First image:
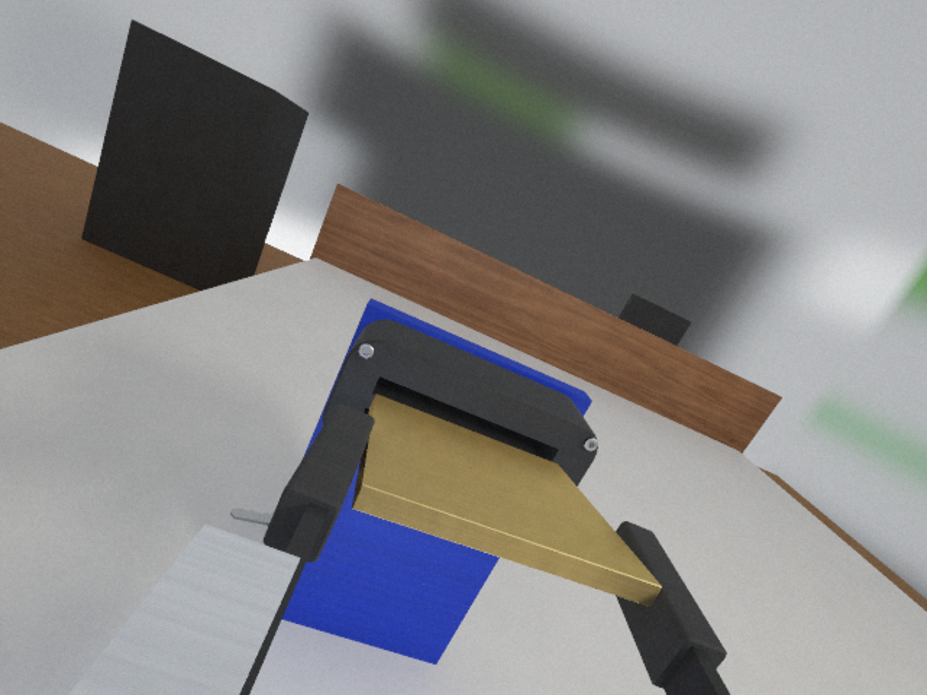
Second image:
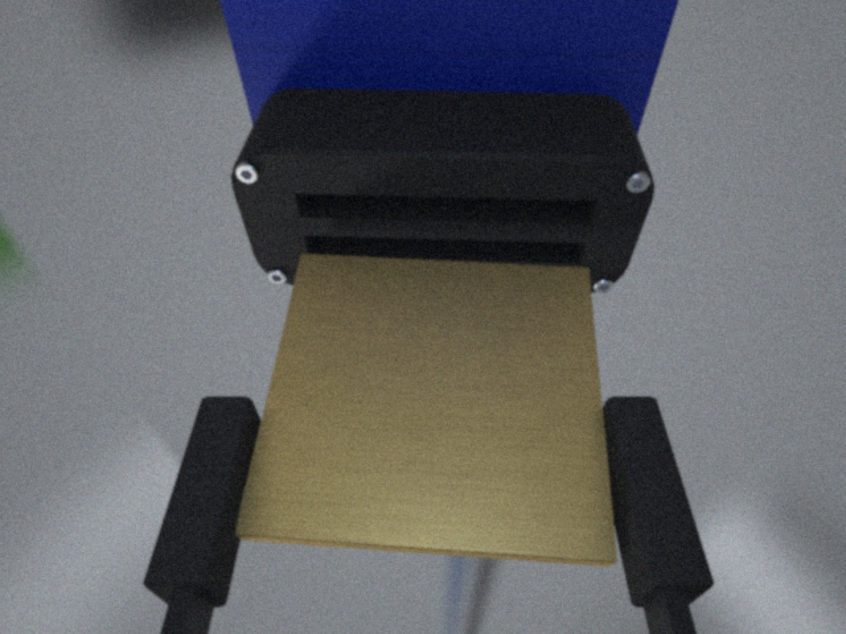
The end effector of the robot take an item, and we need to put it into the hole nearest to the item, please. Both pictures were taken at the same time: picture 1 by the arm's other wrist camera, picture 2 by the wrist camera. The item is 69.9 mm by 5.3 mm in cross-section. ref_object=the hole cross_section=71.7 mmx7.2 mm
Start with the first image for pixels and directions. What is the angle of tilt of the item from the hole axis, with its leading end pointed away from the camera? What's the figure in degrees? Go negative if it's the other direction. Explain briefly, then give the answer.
If it were straight, the item would be seen about 29° from end-on
It's seen about 22° from end-on
Its rear end leans 29 - 22 = 7° toward the camera, so its leading end points away from the camera
Final answer: 7
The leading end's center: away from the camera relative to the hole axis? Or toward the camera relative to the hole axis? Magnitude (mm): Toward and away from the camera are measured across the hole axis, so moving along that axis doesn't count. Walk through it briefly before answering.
The first image: leading end at (467, 437), hole at (468, 422)
The second image: leading end at (443, 266), hole at (443, 249)
Let g be the gap along the axis, d the offset away from the first image's camera, and s the offset to the right in the first image
s ≈ -0.9 mm
In the first image it looks 4.9 mm out along the axis: 0.46 g + 0.89 d + 0.01 s = 4.9
In the second image it looks 4.2 mm out along the axis: 0.67 g - 0.63 d + 0.4 s = 4.2
Solving: g = 8.1 mm, d = 1.3 mm
Final answer: 1.3 mm away
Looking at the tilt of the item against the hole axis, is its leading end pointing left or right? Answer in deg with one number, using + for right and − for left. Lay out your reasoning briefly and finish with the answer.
Leading end at (467, 437)
50 mm back along its center line: (500, 511)
If it were straight, that would be at (480, 538)
The difference has a component of 23.7 px right
At about 4.16 px/mm, that's 23.7 / 4.16 = 5.7 mm
Its rear end leans asin(5.7 / 50) = 7° that way, so its leading end points left
Final answer: -7
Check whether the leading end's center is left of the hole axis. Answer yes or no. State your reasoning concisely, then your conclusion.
Leading end at (467, 437), hole at (468, 422)
Gap along the axis ≈ 8.1 mm
Pushed straight in, it lands at (466, 426)
Its miss has a component of 2.6 px left
Scale that way ≈ 2.76 px/mm
Offset = 2.6 / 2.76 = 0.9 mm
Final answer: Yes
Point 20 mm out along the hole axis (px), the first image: (472, 451)
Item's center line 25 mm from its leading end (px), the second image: (436, 356)
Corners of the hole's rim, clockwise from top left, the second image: (303, 235), (586, 243), (580, 263), (308, 256)
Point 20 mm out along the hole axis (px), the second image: (441, 306)
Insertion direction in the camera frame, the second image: [0.04, -0.75, 0.66]
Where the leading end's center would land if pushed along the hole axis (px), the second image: (444, 244)
